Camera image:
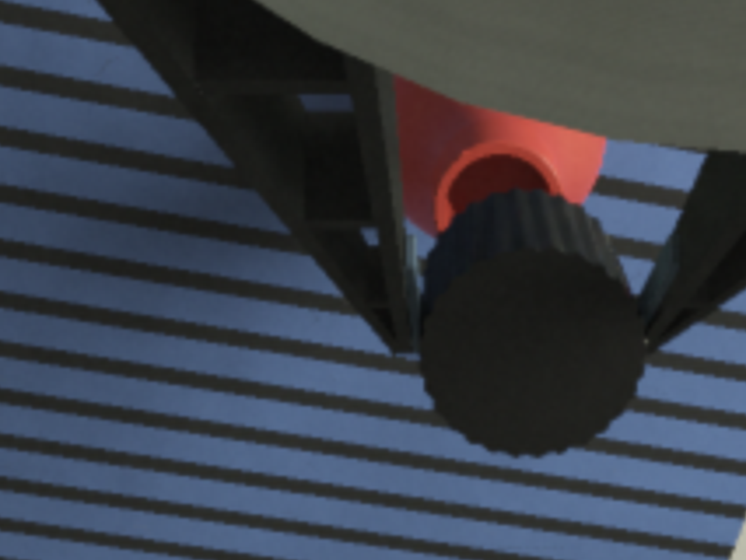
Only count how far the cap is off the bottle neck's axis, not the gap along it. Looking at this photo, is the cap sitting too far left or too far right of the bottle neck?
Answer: It's sitting too far right.
